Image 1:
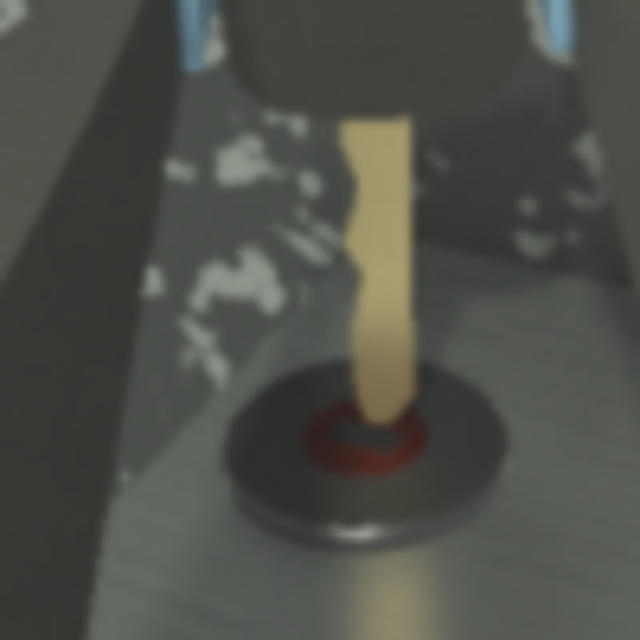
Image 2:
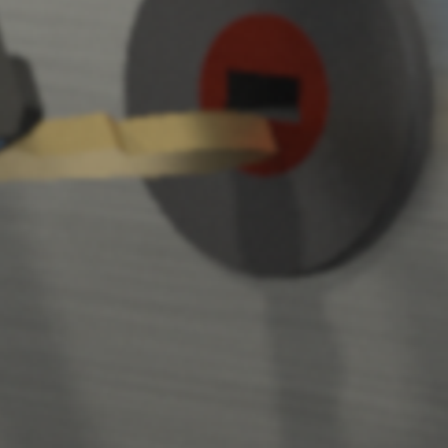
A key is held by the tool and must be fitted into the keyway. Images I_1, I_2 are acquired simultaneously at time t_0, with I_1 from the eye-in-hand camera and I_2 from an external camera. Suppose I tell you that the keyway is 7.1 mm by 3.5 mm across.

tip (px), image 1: (378, 414)
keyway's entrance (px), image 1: (365, 436)
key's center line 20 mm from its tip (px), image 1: (376, 240)
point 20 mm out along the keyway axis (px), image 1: (359, 255)
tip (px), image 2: (261, 139)
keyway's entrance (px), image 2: (263, 94)
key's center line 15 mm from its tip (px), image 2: (130, 143)
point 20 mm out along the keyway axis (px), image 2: (93, 107)
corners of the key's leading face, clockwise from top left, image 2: (246, 127), (265, 118), (275, 152), (257, 161)
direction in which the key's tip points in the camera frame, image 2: [0.68, 0.00, 0.74]
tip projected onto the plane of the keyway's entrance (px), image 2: (263, 139)
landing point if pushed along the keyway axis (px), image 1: (378, 416)
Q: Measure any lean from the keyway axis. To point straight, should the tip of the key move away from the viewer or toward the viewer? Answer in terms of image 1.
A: toward
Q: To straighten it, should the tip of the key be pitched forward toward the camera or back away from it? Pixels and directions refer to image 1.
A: The tip should be pitched forward toward the camera.
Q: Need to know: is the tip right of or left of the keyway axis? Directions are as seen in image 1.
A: right
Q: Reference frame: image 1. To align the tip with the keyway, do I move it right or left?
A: left
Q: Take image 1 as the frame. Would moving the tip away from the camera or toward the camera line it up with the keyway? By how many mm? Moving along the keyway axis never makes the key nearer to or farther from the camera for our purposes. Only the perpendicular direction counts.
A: toward, 3.1 mm
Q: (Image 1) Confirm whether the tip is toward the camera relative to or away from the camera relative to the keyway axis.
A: away
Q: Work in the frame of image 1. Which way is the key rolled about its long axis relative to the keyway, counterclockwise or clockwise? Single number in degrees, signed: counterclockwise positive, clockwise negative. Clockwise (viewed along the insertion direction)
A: 27
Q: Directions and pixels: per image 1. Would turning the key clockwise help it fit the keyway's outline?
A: Yes.
